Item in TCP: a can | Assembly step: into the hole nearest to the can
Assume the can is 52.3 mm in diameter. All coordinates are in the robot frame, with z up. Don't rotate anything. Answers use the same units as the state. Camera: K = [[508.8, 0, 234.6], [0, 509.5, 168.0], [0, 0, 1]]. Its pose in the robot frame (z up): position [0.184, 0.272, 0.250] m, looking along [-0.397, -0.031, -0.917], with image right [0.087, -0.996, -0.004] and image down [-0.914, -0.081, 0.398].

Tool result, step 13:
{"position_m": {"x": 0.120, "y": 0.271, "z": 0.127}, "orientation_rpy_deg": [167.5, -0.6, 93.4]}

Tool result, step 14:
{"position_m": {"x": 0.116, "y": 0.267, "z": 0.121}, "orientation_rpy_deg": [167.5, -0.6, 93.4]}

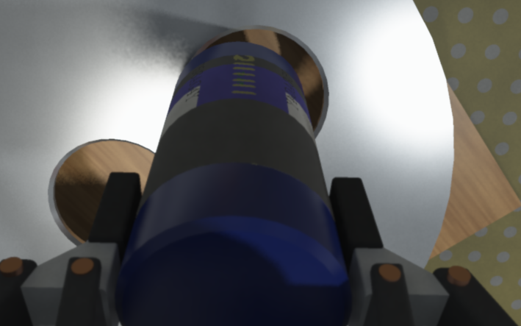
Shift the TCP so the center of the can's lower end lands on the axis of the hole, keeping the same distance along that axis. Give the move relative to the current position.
{"x": 0.000, "y": -0.006, "z": 0.000}
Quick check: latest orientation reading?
[167.5, -0.6, 93.4]
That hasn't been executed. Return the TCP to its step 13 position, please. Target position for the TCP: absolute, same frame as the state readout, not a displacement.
{"x": 0.120, "y": 0.271, "z": 0.127}
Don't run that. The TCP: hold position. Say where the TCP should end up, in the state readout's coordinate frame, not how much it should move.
{"x": 0.116, "y": 0.267, "z": 0.121}
